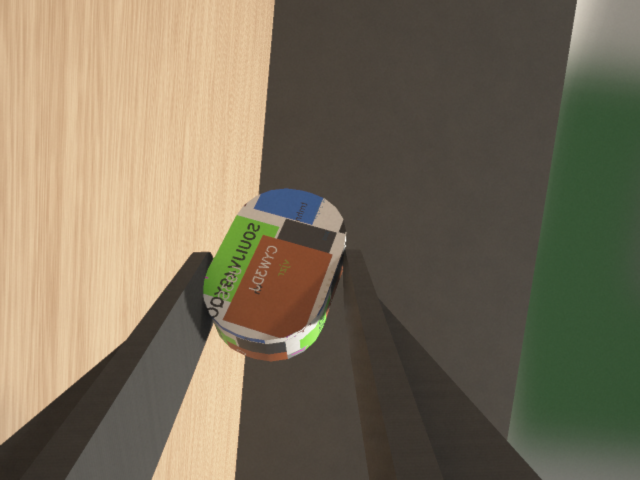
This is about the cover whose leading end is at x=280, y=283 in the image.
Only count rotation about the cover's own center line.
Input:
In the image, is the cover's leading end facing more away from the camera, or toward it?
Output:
away

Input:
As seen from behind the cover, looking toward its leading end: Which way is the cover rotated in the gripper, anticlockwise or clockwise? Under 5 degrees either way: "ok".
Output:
clockwise

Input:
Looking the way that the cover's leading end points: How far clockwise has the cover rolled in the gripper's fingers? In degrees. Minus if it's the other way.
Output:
20

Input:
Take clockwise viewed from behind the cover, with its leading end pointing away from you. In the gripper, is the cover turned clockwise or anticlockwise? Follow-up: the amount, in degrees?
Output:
20 degrees clockwise
